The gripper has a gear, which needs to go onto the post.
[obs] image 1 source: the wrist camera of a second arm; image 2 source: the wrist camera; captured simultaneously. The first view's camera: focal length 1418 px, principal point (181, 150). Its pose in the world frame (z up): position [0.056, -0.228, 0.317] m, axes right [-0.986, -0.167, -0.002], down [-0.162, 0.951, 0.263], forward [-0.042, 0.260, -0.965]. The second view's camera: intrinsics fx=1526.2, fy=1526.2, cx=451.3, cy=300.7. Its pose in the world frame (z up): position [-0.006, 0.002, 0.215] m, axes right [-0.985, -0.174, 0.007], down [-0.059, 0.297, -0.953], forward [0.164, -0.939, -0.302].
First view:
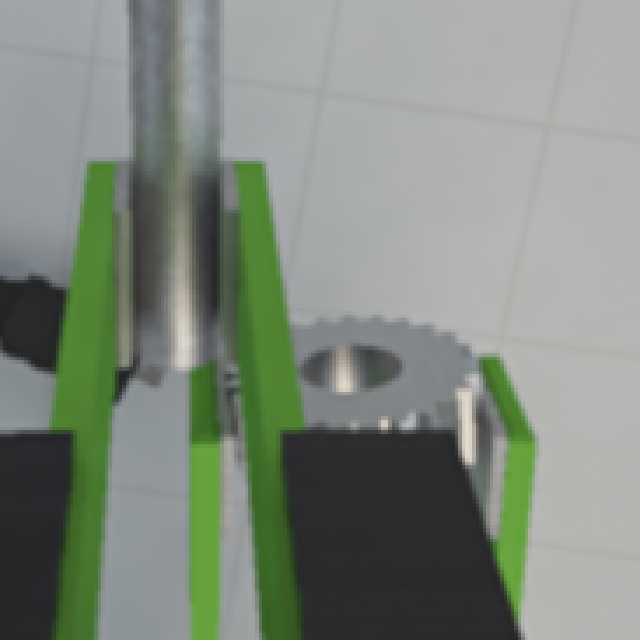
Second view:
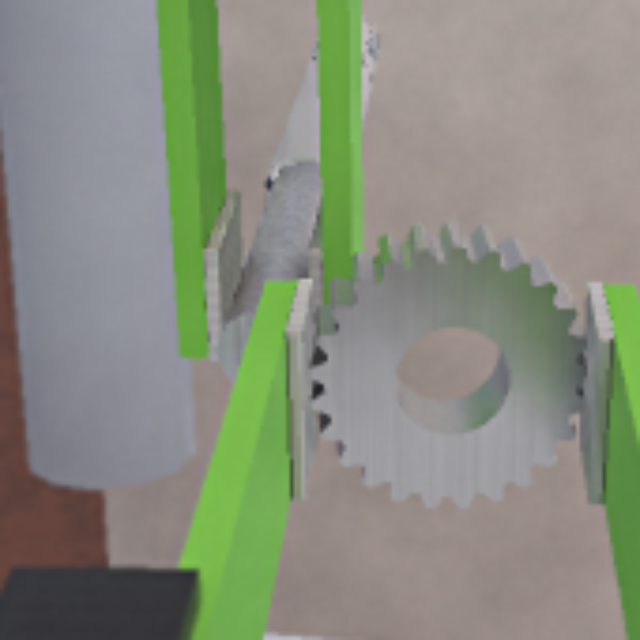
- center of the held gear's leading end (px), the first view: (350, 367)
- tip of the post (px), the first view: (177, 348)
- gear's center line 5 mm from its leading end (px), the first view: (353, 404)
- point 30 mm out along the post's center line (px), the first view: (178, 551)
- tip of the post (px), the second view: (262, 352)
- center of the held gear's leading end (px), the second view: (444, 349)
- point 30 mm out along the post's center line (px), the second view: (226, 482)
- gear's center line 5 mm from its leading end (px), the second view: (448, 365)
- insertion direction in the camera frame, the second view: [0.00, -0.39, 0.92]
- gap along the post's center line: 1.9 mm
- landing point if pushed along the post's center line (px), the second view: (444, 342)
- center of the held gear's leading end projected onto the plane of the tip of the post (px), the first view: (351, 353)
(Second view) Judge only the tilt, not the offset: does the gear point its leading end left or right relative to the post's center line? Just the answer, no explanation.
left
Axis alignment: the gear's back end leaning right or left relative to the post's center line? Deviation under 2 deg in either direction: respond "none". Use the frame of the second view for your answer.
right
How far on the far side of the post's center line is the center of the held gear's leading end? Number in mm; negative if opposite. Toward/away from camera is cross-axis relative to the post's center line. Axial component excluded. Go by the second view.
-4.8
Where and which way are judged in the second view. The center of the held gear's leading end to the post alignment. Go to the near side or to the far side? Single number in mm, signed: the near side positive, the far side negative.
-4.8
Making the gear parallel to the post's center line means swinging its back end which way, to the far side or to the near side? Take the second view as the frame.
far side
